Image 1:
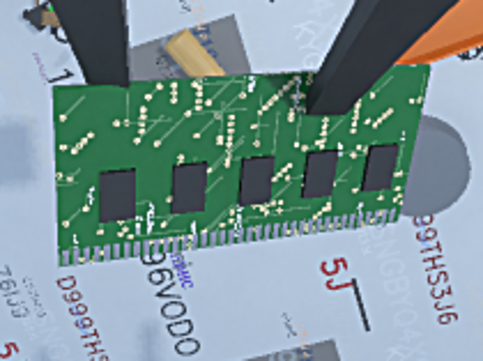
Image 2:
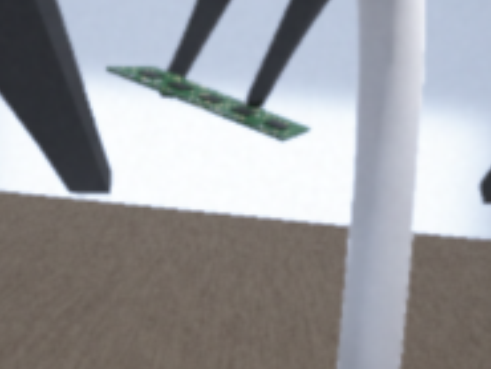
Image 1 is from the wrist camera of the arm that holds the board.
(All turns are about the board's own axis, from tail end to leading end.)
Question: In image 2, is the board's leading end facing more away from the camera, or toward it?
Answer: toward

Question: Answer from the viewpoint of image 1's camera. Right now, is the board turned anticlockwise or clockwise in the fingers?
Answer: anticlockwise

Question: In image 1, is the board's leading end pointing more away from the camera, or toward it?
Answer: away

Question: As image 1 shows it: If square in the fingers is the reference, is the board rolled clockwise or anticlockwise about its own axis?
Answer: anticlockwise
